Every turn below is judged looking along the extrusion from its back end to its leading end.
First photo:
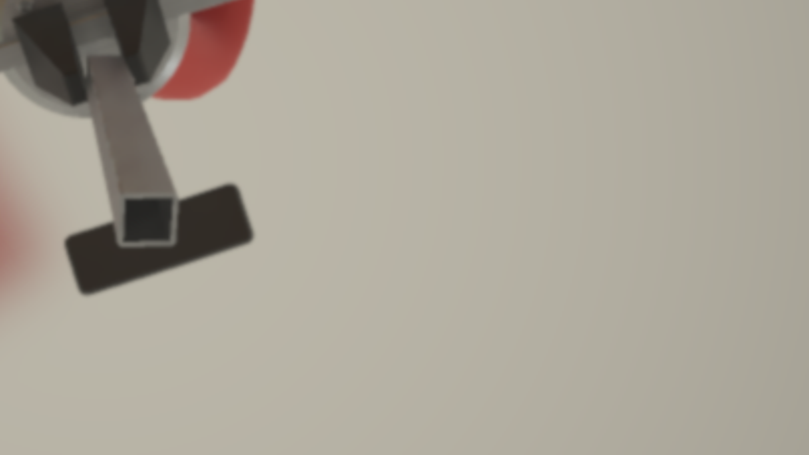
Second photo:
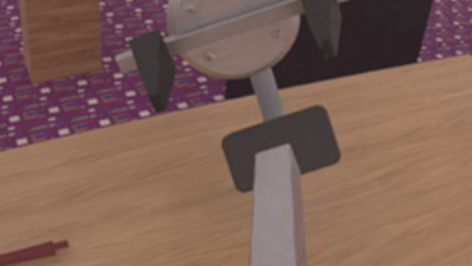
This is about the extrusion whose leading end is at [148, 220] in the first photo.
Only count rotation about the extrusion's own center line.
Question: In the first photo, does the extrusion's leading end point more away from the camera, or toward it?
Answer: Toward
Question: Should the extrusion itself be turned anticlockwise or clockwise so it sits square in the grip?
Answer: Clockwise
